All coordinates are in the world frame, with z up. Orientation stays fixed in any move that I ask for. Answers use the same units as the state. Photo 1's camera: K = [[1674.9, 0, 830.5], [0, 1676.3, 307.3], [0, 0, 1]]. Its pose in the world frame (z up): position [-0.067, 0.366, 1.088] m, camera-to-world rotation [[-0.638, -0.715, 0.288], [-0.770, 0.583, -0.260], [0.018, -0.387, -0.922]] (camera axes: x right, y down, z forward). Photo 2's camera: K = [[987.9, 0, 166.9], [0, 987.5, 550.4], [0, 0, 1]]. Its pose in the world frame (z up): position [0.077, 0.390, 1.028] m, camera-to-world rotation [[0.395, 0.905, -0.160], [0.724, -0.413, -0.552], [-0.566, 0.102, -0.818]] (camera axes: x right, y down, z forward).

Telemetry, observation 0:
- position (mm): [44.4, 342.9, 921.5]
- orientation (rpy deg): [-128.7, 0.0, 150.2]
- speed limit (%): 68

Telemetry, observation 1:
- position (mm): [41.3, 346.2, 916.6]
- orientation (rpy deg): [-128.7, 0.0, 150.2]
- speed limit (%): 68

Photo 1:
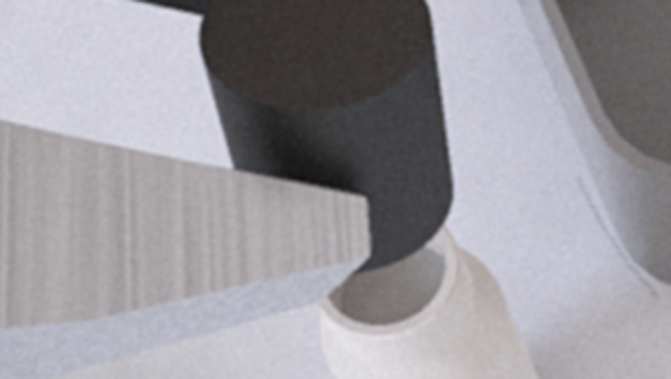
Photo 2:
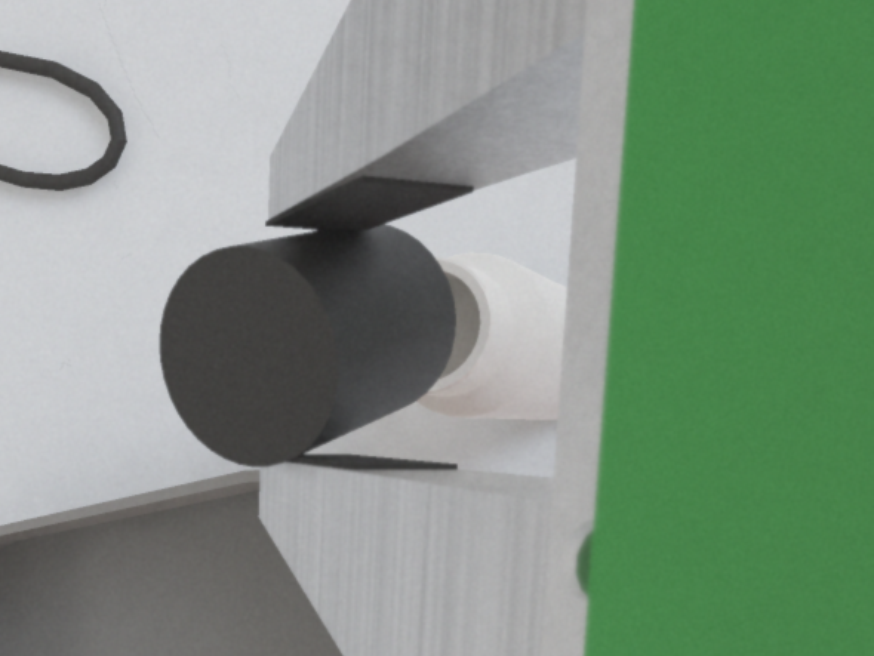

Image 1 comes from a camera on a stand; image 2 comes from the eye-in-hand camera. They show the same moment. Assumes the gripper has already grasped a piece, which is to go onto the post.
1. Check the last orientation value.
[-128.7, 0.0, 150.2]
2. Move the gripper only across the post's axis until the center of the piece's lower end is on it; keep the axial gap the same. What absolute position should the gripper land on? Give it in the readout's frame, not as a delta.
[40.8, 347.1, 916.6]
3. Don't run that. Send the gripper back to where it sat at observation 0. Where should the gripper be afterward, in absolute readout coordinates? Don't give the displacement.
[44.4, 342.9, 921.5]
